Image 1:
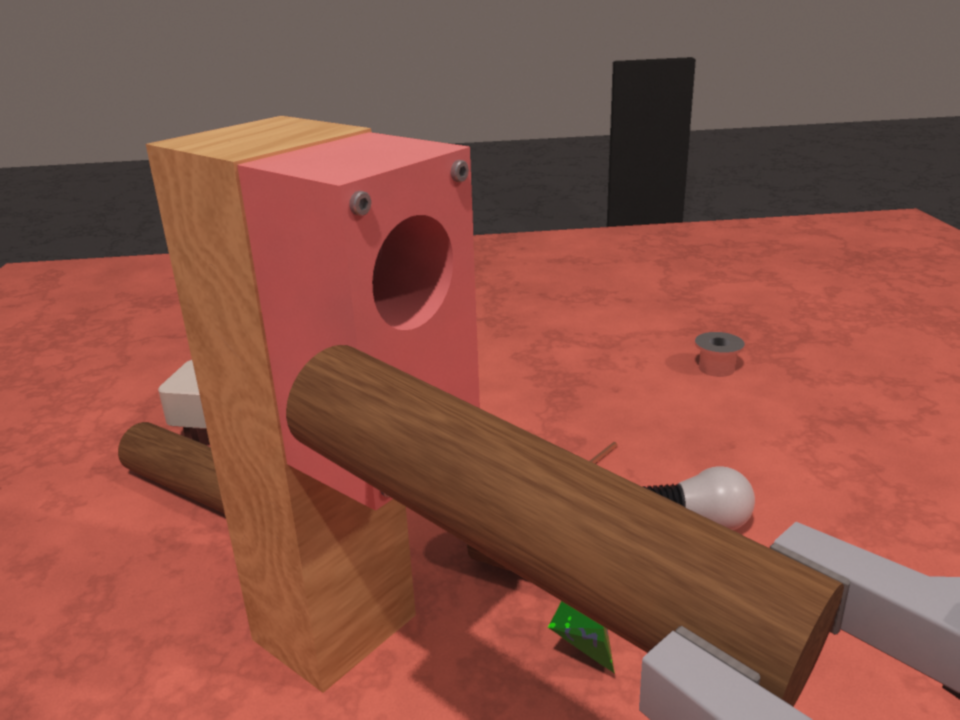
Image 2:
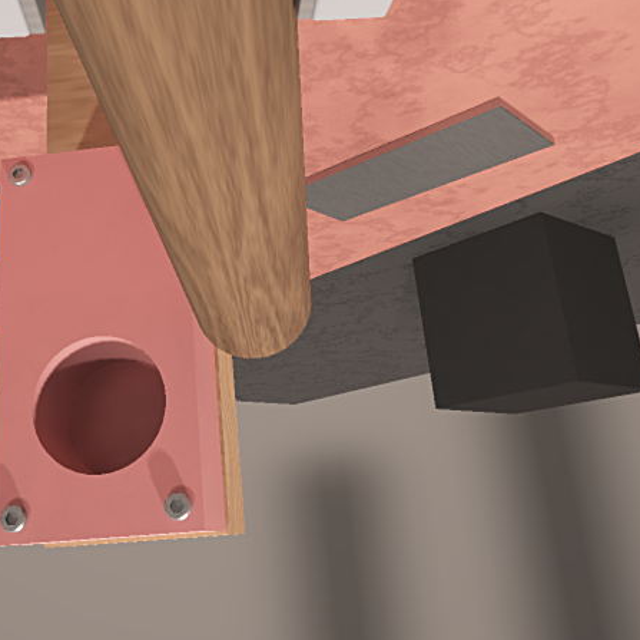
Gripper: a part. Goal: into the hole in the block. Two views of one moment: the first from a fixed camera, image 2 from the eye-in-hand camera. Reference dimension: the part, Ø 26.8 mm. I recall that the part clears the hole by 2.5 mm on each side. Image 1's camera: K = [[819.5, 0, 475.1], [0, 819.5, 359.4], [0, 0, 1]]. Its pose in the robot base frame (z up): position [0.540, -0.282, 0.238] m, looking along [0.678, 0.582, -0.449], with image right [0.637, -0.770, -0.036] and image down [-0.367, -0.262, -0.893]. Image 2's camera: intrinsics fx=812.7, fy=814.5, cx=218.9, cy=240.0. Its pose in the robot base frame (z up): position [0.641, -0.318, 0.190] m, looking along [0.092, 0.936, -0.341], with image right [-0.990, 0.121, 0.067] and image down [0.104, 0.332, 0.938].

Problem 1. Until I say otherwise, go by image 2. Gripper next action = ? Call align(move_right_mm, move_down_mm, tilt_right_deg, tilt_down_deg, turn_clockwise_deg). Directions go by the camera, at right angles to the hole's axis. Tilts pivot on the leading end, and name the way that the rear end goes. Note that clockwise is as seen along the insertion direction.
align(-36.6, 21.8, 0, 5, 0)
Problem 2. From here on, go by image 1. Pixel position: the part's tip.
(329, 395)
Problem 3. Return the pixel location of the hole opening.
(414, 273)
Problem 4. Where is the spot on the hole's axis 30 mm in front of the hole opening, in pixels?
(501, 297)
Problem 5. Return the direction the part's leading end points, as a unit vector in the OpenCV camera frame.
[-0.77, -0.34, 0.55]
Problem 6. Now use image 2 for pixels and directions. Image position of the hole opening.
(98, 403)
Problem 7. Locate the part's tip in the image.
(252, 301)
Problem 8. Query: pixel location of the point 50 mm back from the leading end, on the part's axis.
(229, 203)
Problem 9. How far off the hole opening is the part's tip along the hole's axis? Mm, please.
4.9 mm
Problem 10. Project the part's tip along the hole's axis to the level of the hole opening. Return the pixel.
(254, 307)
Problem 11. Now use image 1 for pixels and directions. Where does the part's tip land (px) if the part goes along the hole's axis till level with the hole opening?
(316, 390)
